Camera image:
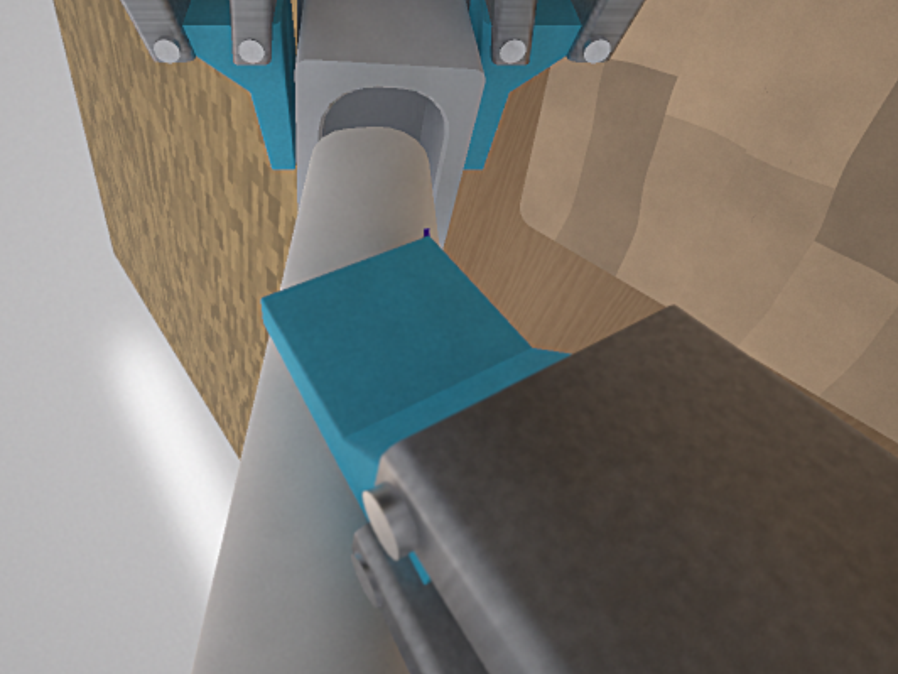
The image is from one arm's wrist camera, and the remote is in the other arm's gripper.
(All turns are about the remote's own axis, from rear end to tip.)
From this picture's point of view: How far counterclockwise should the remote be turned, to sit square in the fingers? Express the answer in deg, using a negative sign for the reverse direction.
-14
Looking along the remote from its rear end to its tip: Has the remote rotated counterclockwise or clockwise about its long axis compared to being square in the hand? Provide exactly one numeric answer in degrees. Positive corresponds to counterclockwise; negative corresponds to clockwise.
14
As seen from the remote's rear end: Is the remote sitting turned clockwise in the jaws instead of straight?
No
